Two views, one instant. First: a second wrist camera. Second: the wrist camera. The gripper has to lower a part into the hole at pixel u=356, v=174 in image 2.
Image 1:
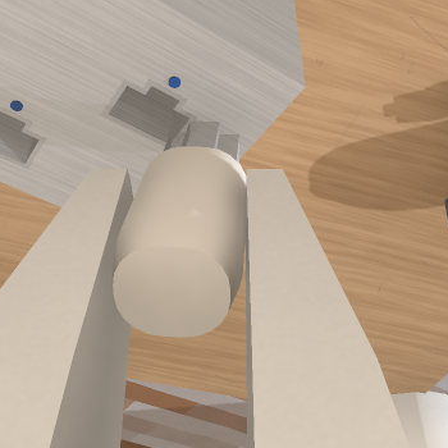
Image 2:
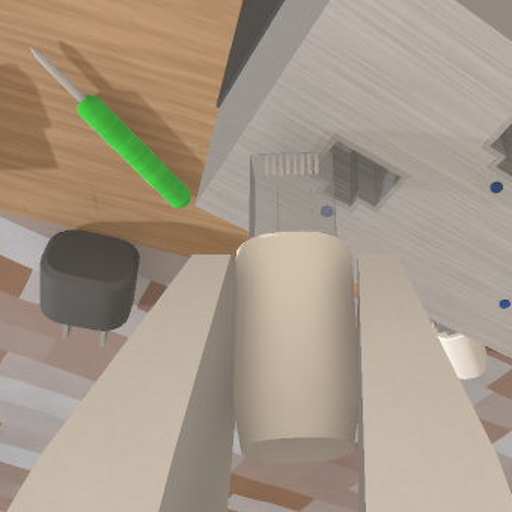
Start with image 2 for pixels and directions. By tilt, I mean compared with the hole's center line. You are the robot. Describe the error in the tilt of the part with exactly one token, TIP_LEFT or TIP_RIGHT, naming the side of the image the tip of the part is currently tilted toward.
TIP_LEFT
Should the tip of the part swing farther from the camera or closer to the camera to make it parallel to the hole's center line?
farther
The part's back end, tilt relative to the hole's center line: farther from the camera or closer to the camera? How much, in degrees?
18° farther
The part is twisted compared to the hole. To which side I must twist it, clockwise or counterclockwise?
Clockwise
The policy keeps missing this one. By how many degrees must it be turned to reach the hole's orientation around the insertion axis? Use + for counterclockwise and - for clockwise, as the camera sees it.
-34°
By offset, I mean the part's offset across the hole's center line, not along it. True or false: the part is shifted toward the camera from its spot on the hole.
True
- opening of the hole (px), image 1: (149, 116)
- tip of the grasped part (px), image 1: (205, 151)
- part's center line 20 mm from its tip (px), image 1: (192, 205)
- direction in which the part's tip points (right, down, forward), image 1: [0.05, -0.45, 0.89]
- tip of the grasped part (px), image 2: (292, 165)
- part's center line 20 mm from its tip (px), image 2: (295, 288)
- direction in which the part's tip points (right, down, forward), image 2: [-0.05, -0.89, 0.45]
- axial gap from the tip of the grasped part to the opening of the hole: 3.9 mm
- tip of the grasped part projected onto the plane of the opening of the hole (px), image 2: (294, 150)
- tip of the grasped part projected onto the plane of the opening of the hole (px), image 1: (206, 136)
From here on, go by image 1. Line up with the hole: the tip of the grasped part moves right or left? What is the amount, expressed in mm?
10.0 mm left
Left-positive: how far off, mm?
-10.0 mm
